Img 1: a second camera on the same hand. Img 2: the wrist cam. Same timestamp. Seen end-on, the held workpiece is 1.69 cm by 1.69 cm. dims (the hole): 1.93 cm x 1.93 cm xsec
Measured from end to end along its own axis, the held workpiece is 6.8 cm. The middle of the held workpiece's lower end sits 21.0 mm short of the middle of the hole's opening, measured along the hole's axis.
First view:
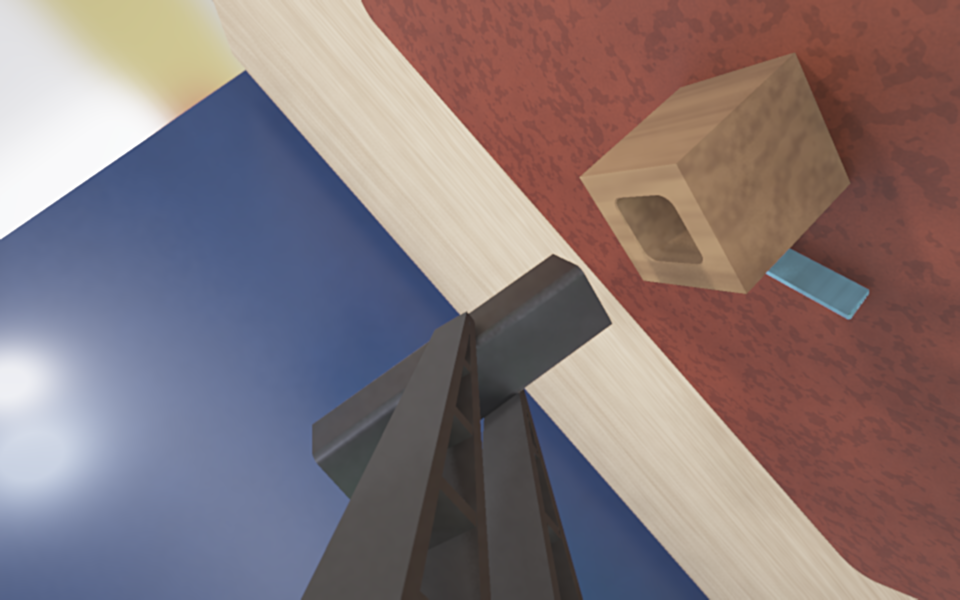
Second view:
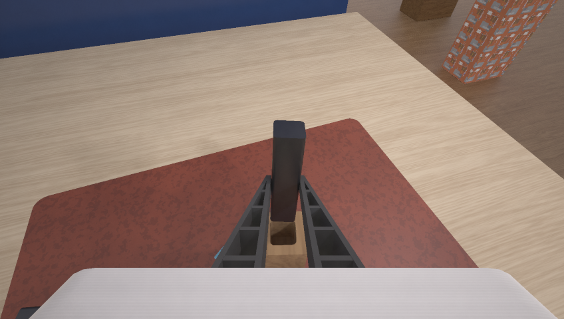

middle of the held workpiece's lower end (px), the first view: [581, 288]
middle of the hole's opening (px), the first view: [657, 231]
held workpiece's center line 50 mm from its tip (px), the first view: [402, 416]
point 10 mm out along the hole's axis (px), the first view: [628, 259]
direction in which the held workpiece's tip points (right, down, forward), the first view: [0.81, -0.58, 0.08]
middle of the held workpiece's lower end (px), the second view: [282, 211]
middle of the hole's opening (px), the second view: [282, 232]
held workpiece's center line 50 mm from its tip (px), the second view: [287, 155]
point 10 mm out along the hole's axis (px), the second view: [282, 226]
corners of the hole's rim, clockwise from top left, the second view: [269, 220], [294, 219], [296, 244], [269, 245]
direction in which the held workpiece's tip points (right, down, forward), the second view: [-0.05, 0.77, 0.64]
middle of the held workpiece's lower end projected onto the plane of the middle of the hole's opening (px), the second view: [282, 225]
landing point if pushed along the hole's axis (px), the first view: [641, 231]
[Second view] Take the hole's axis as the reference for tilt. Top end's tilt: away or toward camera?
away
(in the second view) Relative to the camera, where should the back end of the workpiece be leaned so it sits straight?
Toward the camera
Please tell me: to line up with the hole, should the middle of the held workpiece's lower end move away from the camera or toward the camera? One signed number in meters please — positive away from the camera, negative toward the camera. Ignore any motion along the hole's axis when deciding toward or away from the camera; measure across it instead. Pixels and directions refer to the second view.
-0.0056
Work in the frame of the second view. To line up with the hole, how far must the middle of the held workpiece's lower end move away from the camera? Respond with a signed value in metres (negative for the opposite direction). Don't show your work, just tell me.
-0.0056
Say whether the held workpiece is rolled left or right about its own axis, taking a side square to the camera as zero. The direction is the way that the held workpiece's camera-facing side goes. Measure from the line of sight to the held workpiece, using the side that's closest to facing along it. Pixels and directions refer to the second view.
right
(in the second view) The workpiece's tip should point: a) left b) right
b
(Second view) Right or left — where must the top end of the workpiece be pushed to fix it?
It must be pushed to the left.
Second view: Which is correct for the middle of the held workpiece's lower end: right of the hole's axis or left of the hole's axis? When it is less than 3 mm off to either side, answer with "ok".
ok
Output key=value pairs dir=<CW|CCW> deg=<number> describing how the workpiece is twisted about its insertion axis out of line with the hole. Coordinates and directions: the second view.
dir=CW deg=2
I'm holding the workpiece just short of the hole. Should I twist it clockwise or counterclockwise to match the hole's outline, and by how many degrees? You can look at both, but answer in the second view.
Counterclockwise, 2 degrees.
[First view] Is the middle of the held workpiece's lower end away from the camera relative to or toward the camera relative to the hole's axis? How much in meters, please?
away, 0.0050 m
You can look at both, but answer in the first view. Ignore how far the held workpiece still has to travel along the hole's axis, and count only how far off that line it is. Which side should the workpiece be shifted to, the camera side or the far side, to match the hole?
The camera side, 5.0 mm.
